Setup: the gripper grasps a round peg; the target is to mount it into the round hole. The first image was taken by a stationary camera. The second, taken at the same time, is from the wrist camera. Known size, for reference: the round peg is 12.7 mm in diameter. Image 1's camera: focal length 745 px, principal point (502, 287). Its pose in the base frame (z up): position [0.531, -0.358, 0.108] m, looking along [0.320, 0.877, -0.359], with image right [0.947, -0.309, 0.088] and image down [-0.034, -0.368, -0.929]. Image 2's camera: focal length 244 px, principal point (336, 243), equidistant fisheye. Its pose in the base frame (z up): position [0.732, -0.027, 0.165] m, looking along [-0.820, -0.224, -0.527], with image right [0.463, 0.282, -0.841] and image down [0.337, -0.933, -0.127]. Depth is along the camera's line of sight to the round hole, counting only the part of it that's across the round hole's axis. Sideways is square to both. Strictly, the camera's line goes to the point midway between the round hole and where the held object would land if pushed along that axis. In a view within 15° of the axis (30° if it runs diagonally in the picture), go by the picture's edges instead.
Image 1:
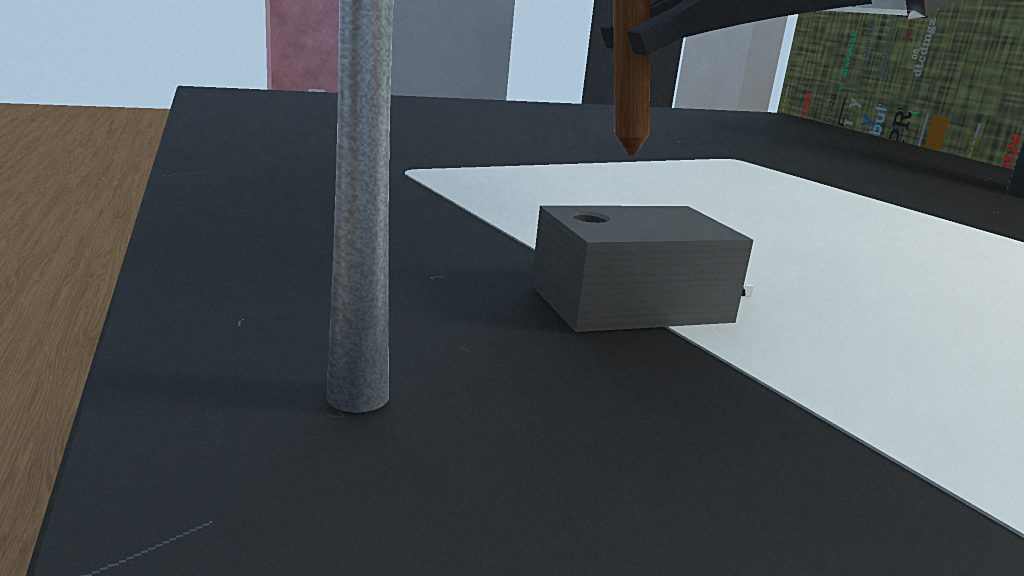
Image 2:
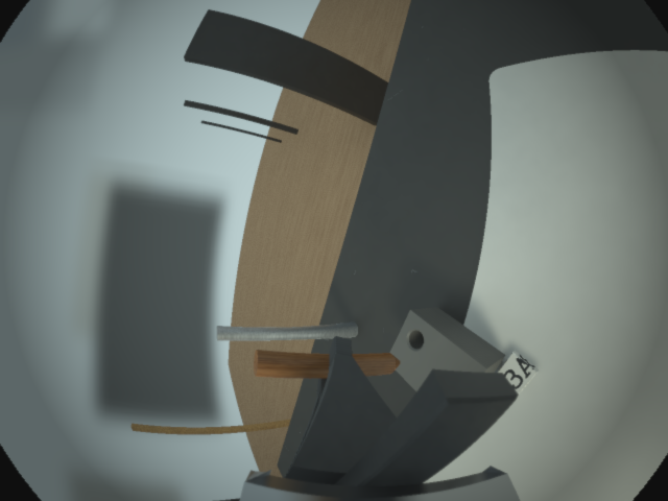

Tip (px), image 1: (632, 154)
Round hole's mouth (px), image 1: (589, 216)
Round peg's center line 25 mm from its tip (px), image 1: (631, 85)
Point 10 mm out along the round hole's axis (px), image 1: (593, 191)
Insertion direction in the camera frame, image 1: [-0.09, 0.93, 0.36]
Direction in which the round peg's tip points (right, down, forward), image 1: [0.07, 0.92, 0.39]
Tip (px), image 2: (398, 362)
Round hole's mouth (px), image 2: (415, 340)
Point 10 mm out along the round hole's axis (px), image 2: (405, 342)
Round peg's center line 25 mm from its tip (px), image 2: (362, 365)
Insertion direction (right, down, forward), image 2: [0.84, 0.13, 0.53]
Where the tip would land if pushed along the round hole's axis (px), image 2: (424, 354)
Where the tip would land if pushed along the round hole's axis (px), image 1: (622, 219)
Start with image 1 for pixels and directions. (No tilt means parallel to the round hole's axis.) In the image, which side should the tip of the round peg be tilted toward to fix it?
Left
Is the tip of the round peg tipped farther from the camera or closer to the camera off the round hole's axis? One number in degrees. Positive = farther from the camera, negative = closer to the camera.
3
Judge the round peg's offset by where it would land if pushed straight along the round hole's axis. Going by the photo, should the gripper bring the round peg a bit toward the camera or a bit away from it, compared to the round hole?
A bit toward the camera, 2.4 mm.
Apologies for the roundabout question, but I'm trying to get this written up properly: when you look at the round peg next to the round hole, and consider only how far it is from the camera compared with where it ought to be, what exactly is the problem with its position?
It's too far from the camera
